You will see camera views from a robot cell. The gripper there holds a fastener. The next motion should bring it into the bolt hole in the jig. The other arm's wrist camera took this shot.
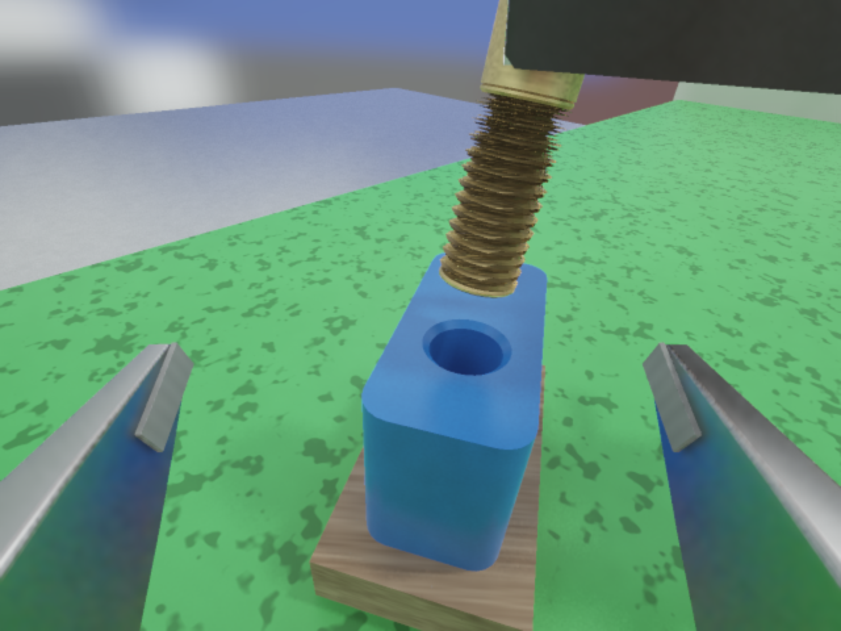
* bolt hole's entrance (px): (466, 345)
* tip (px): (476, 281)
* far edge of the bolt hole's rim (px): (469, 323)
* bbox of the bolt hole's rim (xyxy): [429, 323, 504, 370]
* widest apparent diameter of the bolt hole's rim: 75 px
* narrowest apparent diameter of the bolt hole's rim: 46 px
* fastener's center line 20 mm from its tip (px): (498, 200)
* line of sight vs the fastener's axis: 69°
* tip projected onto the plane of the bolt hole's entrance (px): (466, 345)
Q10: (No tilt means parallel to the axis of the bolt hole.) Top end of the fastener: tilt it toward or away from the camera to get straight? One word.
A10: toward
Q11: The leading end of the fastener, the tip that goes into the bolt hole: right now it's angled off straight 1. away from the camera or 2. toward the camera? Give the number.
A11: 2
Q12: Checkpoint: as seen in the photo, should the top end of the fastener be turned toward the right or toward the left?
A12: left
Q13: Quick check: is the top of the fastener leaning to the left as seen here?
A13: No.
